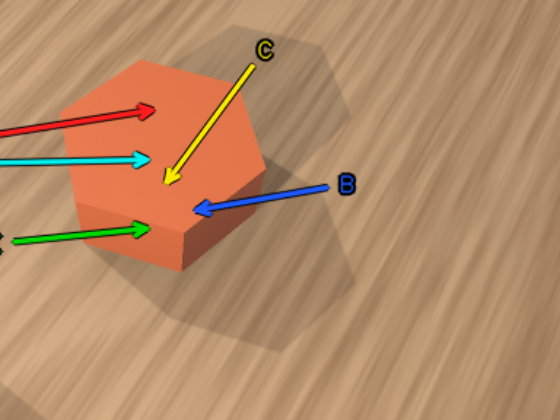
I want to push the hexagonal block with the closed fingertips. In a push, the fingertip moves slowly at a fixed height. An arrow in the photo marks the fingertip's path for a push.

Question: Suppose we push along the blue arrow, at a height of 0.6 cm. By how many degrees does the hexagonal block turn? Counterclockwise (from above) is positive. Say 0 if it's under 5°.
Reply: -23
